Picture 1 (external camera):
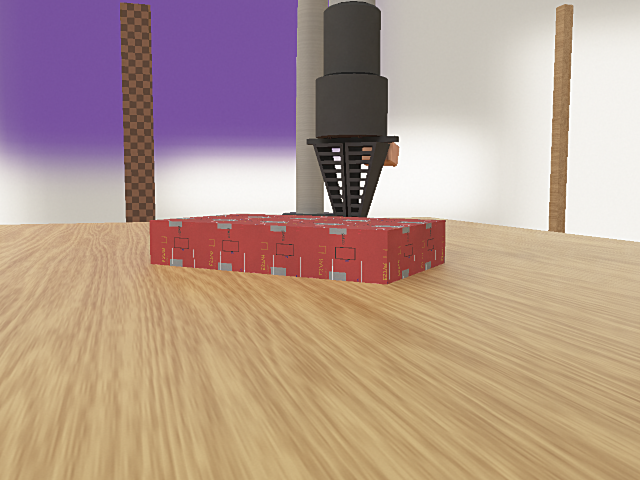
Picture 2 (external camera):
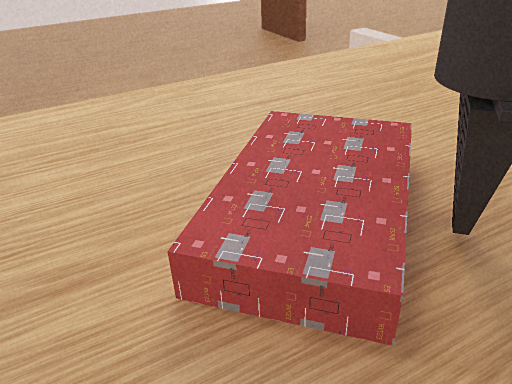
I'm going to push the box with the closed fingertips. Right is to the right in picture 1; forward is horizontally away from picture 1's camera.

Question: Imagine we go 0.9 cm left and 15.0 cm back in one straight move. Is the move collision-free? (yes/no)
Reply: no
